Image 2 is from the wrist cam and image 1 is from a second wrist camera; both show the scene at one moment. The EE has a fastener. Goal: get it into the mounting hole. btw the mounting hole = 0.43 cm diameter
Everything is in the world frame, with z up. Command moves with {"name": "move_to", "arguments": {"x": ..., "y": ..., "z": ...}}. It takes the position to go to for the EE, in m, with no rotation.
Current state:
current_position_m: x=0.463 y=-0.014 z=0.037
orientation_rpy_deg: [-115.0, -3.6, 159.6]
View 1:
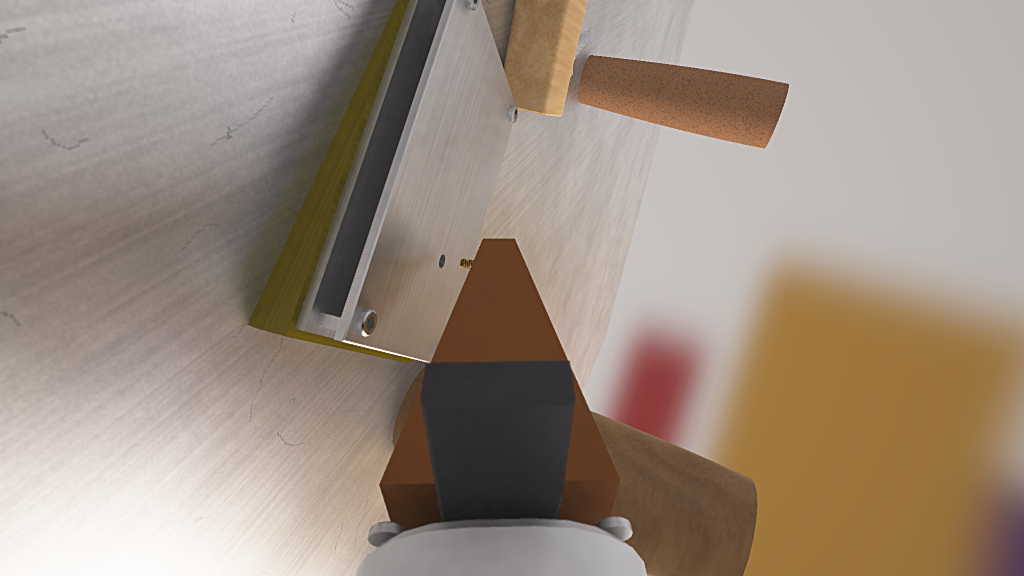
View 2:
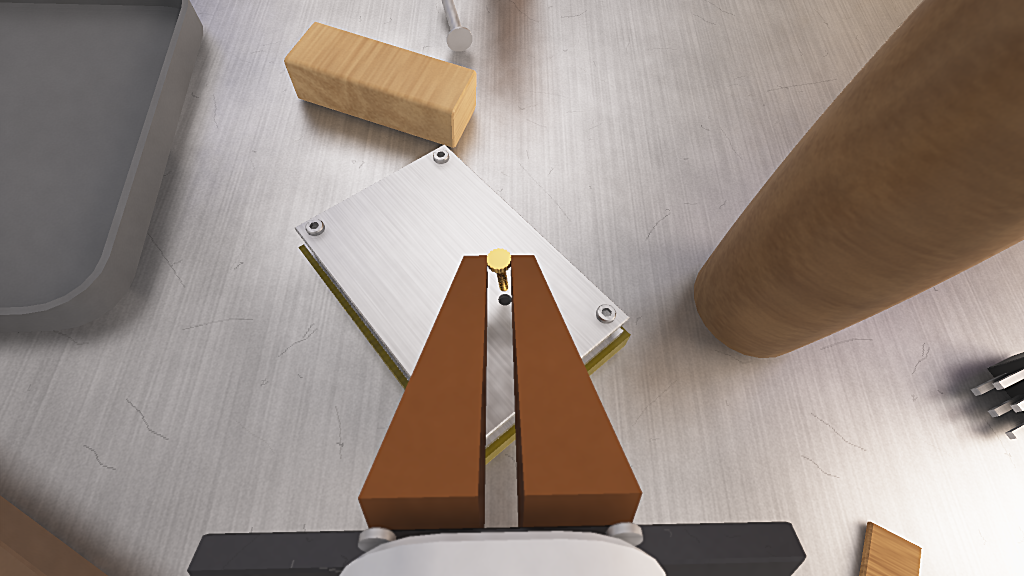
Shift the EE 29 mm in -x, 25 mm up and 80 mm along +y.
{"name": "move_to", "arguments": {"x": 0.434, "y": 0.066, "z": 0.062}}
